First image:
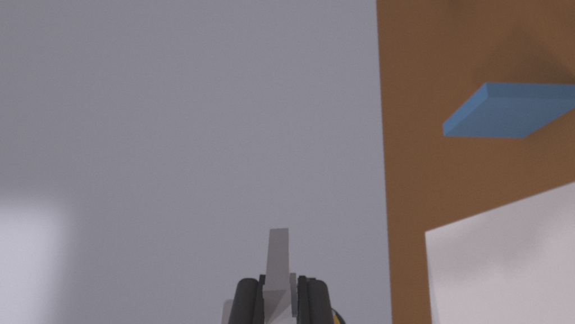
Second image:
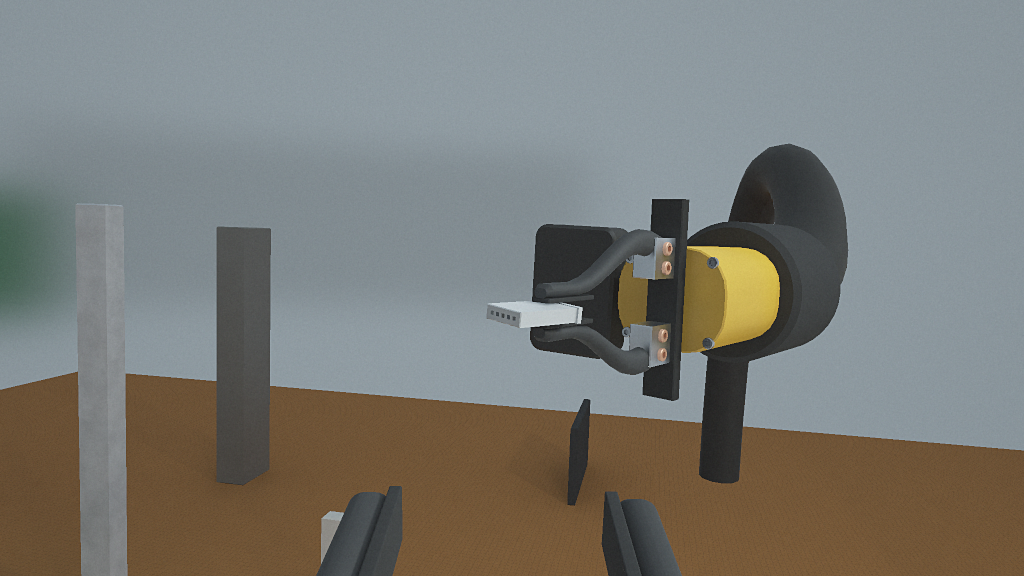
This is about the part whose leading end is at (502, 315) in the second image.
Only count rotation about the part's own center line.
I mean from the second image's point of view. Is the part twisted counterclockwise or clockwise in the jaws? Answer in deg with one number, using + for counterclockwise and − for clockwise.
-4.8
